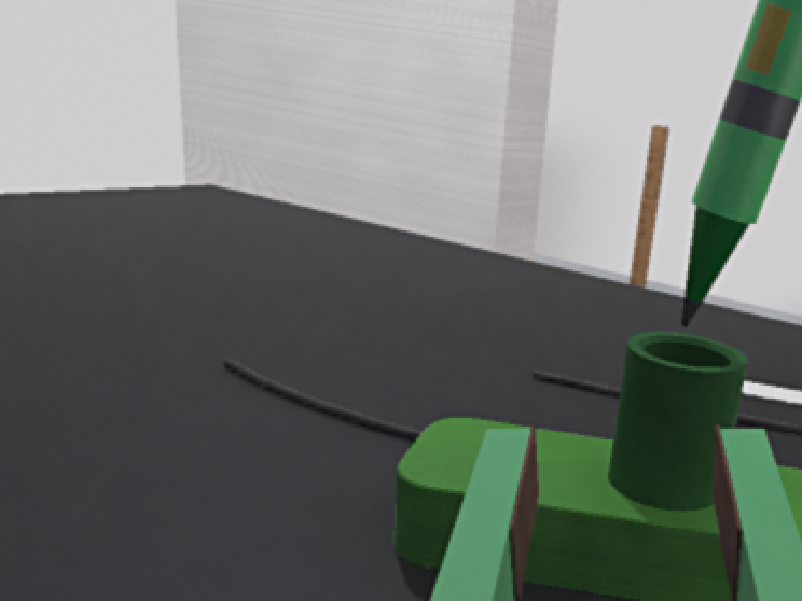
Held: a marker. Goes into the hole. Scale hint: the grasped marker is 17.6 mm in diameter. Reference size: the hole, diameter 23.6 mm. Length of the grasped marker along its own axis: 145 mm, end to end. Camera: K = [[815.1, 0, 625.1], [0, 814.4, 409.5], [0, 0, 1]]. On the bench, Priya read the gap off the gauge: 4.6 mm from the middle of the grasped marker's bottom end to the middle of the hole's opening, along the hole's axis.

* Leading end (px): (684, 325)
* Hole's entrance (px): (687, 350)
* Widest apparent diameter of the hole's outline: 89 px
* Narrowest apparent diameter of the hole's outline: 25 px
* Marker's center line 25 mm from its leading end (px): (715, 237)
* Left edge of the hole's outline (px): (643, 343)
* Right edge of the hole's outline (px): (732, 358)
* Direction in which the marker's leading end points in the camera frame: [-0.30, 0.88, 0.36]
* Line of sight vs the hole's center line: 74°
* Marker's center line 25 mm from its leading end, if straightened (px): (700, 233)
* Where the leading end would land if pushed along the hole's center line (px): (681, 341)

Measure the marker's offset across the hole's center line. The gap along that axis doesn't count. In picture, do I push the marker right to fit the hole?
Yes

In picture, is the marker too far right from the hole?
No

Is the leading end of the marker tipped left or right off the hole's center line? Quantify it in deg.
9° left

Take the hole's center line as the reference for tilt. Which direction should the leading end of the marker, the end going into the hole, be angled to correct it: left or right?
right

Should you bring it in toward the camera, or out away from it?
In toward the camera

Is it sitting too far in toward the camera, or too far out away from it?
Too far out away from it
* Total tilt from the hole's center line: 9°
